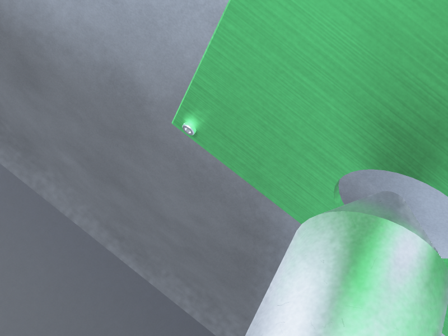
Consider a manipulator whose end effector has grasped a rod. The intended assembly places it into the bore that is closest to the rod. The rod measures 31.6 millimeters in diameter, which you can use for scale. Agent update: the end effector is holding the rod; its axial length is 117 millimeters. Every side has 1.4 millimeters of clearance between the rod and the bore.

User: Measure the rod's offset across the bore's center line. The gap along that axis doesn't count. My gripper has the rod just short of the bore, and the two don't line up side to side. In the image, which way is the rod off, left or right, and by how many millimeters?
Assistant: Left, 4 mm
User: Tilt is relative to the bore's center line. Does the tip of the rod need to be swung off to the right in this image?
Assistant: Yes.
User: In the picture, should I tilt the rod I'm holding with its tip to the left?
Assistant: No
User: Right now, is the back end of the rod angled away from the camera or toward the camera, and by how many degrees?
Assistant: Toward the camera, 11 degrees
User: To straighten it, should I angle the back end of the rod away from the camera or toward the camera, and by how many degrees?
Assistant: Away from the camera, 11 degrees
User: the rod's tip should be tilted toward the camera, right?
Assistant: yes
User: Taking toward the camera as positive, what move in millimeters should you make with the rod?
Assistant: -6 mm
